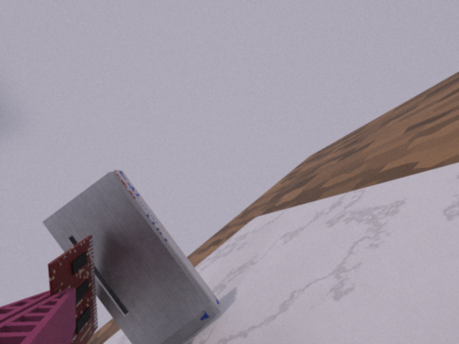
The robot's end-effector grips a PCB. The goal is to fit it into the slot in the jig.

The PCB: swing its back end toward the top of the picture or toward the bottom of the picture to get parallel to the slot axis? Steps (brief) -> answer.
Leading end at [93, 281]
10 mm back along its center line: [85, 290]
If it were straight, that would be at [85, 288]
The difference has a component of 2.7 px toward the bottom of the picture
At about 2.05 px/mm, that's 2.7 / 2.05 = 1.3 mm
Its back end leans asin(1.3 / 10) = 7° that way, so its leading end points toward the top of the picture
Final answer: up
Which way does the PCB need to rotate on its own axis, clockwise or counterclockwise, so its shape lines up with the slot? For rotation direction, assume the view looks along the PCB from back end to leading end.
counterclockwise
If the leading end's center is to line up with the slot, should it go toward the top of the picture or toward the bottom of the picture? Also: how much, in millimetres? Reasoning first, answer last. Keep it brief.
Leading end at [93, 281], slot at [98, 275]
Gap along the axis ≈ 3.4 mm
Pushed straight in, it lands at [96, 279]
Its miss has a component of 4.1 px toward the bottom of the picture
Scale that way ≈ 1.89 px/mm
Offset = 4.1 / 1.89 = 2.2 mm
Final answer: 2.2 mm up
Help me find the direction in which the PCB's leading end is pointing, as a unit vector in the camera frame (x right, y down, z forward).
[-0.01, -0.11, 0.99]
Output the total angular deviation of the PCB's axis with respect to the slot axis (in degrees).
8
